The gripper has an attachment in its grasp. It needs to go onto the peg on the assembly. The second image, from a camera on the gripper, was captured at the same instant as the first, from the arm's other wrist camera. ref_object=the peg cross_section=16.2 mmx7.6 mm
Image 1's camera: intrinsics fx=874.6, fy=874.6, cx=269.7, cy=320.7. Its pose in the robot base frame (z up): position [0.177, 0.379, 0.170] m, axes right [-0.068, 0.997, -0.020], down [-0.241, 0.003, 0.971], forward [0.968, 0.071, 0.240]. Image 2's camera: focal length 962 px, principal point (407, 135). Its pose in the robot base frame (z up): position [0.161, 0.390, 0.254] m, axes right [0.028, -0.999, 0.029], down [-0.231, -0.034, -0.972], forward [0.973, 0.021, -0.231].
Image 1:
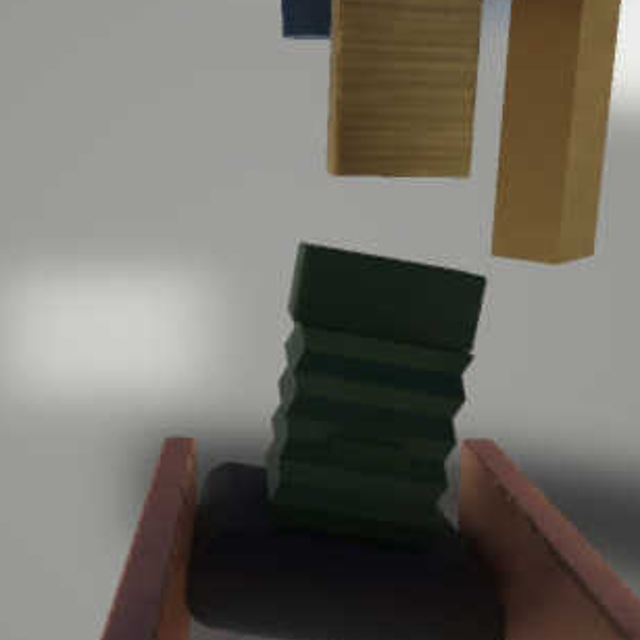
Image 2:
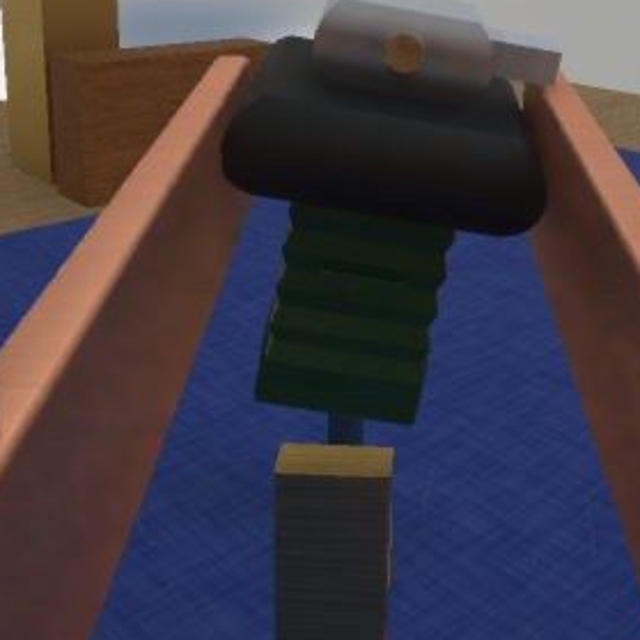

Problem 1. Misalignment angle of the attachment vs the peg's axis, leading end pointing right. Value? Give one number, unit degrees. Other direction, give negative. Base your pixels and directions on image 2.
-9
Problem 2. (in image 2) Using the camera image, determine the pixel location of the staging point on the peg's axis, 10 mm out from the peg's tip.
(335, 395)
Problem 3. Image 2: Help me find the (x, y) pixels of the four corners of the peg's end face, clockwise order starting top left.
(281, 442), (393, 447), (391, 477), (273, 472)
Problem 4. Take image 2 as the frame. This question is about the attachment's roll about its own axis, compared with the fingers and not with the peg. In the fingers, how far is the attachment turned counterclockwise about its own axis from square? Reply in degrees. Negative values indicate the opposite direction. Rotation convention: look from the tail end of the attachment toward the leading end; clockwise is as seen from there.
-1
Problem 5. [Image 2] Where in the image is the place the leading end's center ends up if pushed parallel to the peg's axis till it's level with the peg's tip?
(335, 453)
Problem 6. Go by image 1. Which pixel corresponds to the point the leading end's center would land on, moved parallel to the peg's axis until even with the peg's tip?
(393, 173)
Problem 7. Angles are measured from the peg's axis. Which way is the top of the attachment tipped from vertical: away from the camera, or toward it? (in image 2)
toward
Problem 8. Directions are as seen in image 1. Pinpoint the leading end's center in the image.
(389, 258)
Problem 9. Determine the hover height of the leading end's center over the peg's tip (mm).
11 mm
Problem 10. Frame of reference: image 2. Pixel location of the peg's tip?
(334, 459)
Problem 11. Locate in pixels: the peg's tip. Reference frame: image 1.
(396, 174)
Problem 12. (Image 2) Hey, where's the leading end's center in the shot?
(336, 385)
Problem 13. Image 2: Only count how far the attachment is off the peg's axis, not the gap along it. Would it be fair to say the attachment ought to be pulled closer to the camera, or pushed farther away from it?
pulled
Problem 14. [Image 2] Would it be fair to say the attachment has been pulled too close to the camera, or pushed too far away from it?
pushed
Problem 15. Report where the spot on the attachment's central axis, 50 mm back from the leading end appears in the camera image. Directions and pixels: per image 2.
(403, 44)
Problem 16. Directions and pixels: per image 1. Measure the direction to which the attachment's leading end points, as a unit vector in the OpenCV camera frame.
[0.17, -0.98, -0.12]
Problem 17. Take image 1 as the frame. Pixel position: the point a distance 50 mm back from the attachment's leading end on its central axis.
(316, 634)
